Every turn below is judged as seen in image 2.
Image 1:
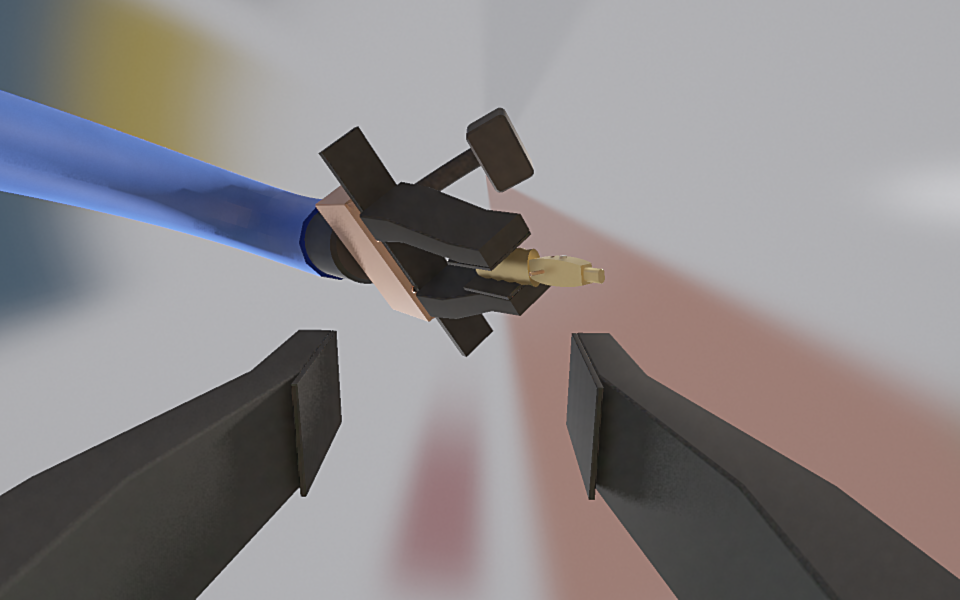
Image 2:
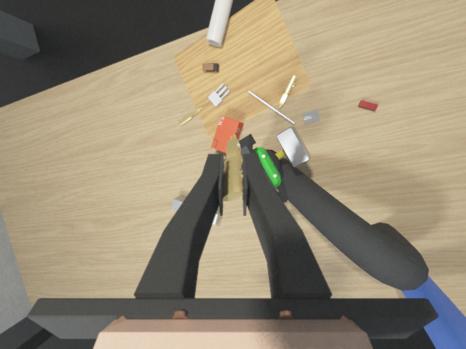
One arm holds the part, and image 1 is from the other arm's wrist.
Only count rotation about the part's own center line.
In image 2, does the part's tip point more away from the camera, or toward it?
away
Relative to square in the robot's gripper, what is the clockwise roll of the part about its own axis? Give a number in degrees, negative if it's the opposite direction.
-29
